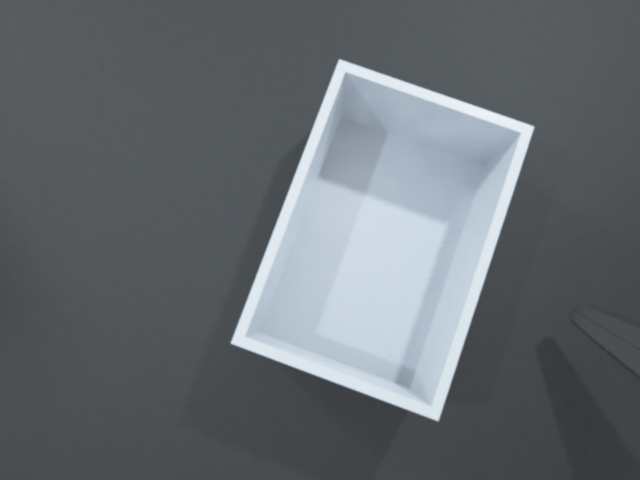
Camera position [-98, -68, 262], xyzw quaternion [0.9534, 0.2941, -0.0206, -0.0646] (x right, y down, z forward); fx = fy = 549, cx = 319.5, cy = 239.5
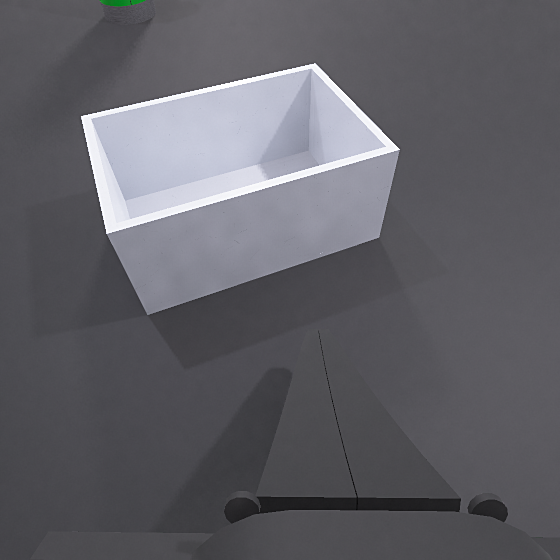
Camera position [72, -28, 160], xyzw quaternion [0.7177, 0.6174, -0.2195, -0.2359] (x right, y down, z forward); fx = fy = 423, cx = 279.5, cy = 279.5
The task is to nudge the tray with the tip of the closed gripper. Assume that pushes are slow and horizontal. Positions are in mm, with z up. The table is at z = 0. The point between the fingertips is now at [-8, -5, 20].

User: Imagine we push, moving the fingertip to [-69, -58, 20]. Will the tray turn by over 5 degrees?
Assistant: Yes
